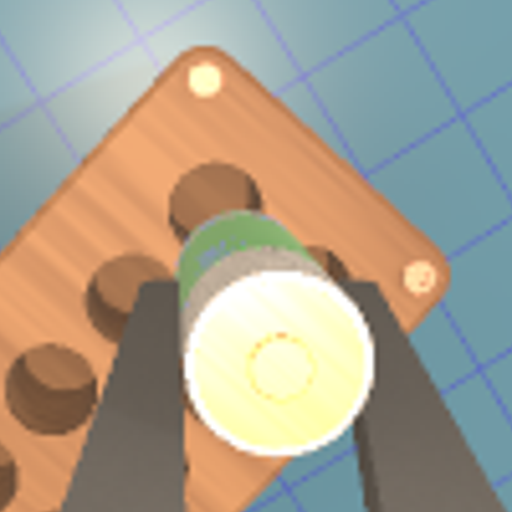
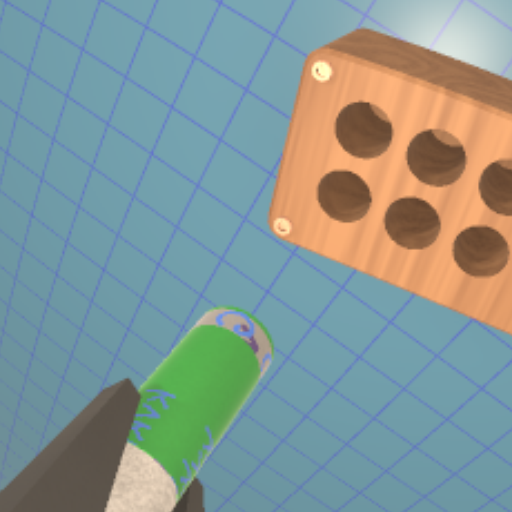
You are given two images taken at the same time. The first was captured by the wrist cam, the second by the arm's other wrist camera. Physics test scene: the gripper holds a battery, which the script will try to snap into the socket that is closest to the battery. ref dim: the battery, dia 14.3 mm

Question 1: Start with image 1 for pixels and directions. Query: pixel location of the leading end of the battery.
(241, 275)
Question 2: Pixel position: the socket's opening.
(215, 210)
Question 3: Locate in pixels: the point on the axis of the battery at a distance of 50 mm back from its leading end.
(280, 365)
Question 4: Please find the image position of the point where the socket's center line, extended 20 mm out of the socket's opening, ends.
(221, 223)
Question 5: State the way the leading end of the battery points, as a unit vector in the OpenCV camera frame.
[0.00, -0.12, 0.99]
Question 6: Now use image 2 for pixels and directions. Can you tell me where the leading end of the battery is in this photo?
(236, 339)
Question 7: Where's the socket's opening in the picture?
(343, 196)
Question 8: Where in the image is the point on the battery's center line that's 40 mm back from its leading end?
(109, 505)
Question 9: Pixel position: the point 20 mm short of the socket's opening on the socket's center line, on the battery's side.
(319, 228)
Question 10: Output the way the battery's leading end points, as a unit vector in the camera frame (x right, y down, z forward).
[0.39, -0.49, 0.78]
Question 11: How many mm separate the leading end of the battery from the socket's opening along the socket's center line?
67 mm
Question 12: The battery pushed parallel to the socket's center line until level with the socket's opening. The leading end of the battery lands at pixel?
(347, 195)
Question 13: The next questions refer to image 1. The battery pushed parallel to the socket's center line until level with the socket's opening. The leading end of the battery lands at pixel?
(215, 217)
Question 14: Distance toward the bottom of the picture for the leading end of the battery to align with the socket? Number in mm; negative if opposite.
-1
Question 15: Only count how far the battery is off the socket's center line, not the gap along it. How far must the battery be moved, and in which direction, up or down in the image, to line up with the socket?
1 mm up
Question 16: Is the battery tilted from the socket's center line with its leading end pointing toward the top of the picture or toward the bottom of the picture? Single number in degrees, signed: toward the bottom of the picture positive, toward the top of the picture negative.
0.0
